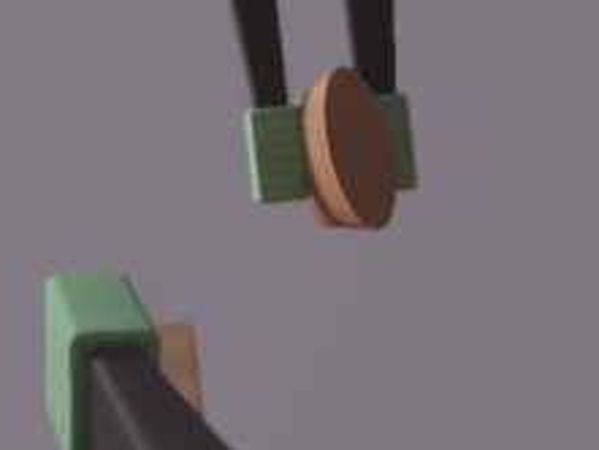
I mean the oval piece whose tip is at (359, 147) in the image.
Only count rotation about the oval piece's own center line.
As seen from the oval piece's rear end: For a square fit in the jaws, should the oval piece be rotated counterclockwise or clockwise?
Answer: counterclockwise
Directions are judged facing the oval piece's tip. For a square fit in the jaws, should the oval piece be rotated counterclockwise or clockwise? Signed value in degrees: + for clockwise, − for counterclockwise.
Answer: 6
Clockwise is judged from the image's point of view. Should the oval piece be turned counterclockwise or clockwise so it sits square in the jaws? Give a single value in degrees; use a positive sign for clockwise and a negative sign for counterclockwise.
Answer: 6
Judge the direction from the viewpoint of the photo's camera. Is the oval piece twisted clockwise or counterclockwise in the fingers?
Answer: counterclockwise
